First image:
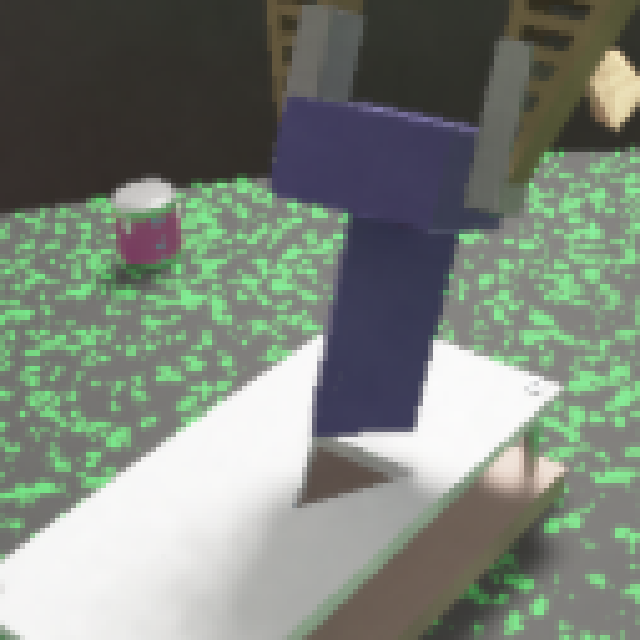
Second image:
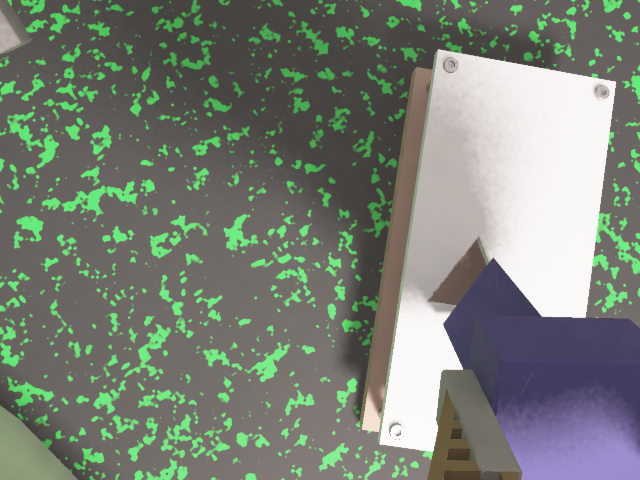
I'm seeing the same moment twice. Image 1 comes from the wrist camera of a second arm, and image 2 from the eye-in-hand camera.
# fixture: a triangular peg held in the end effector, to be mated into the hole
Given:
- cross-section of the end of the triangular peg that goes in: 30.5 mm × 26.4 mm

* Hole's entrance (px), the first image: (342, 468)
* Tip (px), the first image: (345, 422)
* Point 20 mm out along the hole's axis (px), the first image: (338, 400)
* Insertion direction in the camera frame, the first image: [0.02, 0.72, 0.69]
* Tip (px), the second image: (487, 303)
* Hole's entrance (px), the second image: (472, 283)
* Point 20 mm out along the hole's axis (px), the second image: (491, 284)
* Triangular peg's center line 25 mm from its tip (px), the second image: (508, 335)
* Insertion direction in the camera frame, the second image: [-0.07, 0.05, 1.00]
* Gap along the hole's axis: 8.7 mm
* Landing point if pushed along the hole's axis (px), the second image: (479, 301)
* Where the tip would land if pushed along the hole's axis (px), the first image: (347, 451)
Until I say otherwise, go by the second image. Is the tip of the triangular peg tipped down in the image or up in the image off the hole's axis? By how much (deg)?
22° up
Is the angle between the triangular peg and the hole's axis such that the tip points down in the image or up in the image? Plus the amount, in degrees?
22° up
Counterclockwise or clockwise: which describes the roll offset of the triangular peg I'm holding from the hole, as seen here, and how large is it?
Counterclockwise, 8°.
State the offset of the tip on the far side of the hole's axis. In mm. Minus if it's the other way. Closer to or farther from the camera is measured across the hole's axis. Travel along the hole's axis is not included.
3.0
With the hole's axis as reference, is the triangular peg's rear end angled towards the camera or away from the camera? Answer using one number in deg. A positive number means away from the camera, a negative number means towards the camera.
-1
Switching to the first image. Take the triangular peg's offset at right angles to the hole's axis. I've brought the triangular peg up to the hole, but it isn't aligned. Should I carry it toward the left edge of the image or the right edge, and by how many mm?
The left edge, 1.6 mm
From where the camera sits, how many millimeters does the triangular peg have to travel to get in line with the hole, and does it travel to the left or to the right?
1.6 mm, to the left
